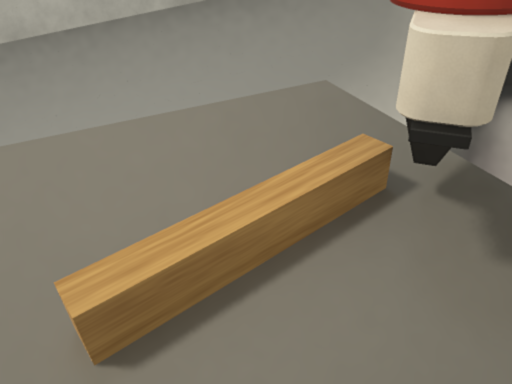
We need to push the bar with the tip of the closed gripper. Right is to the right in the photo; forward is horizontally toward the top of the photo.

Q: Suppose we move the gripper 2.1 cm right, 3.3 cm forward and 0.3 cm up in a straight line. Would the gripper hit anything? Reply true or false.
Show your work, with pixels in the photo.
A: Path of the gripper's tip: (424, 161) to (442, 129)
Height above the table: 2.3 cm to 2.6 cm
Nothing is in the way.
Answer: false
